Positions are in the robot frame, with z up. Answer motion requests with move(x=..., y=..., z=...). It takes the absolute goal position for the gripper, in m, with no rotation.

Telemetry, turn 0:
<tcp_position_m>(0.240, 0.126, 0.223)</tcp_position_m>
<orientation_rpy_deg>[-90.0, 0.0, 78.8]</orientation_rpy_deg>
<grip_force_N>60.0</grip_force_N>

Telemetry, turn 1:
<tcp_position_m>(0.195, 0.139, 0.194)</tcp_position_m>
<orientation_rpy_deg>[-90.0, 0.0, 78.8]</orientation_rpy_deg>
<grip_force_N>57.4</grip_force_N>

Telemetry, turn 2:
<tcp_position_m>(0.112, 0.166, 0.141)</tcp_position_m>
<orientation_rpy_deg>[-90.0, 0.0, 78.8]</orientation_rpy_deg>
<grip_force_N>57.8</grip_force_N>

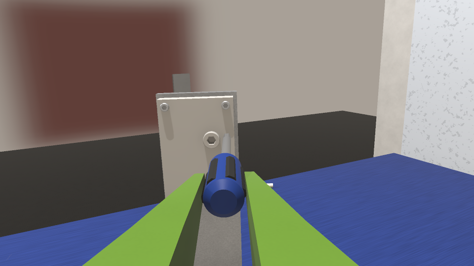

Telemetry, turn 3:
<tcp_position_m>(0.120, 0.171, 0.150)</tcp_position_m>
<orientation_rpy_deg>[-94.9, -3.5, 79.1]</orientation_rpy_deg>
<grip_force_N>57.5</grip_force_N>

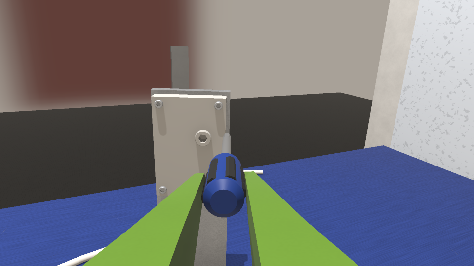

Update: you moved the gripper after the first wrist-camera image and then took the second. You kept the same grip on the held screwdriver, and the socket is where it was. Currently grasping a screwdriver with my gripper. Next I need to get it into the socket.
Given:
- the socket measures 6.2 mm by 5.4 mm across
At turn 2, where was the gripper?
(0.112, 0.166, 0.141)
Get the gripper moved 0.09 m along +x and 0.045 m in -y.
move(x=0.210, y=0.126, z=0.150)
